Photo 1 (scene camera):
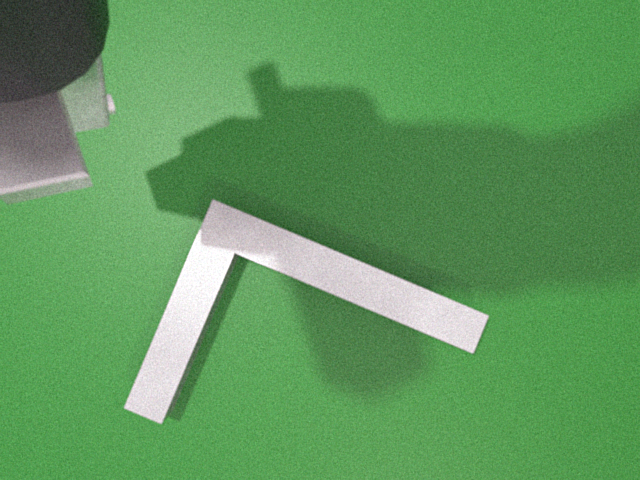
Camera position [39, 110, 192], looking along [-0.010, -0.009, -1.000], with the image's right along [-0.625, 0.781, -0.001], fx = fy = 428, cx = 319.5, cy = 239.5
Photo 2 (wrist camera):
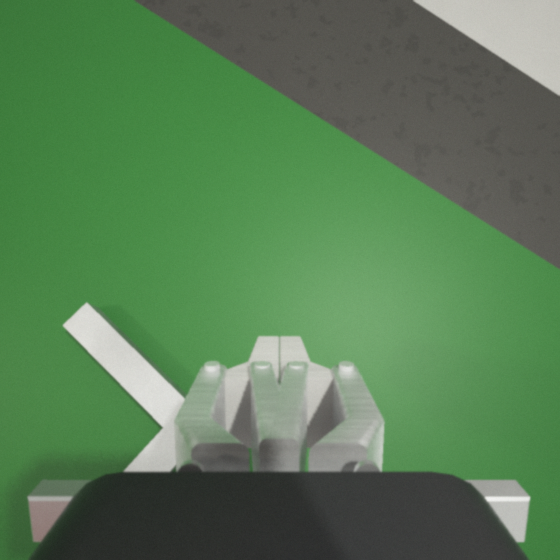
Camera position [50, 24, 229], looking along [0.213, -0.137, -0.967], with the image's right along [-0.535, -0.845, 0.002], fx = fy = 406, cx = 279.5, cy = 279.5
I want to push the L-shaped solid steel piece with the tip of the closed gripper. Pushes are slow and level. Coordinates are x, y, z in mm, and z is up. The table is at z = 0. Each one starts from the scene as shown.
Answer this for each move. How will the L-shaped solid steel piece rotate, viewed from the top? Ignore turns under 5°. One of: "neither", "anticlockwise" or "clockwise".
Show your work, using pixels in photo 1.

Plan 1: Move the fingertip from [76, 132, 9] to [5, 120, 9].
Center of mass: [281, 294]
Path: [307, 346] to [389, 198]
Looking along the push, its line passes 20 mm right of the center of mass.
Pushing on the right turns it counterclockwise.
Answer: anticlockwise

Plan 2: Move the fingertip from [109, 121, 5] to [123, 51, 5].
Center of mass: [281, 294]
Path: [241, 387] to [94, 311]
Looking along the push, its line passes 44 mm left of the center of mass.
Pushing on the left turns it clockwise.
Answer: clockwise

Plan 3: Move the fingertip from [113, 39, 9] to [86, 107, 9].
Center of mass: [281, 294]
Path: [82, 275] to [246, 327]
Looking along the push, its line passes 17 mm right of the center of mass.
Pushing on the right turns it counterclockwise.
Answer: anticlockwise
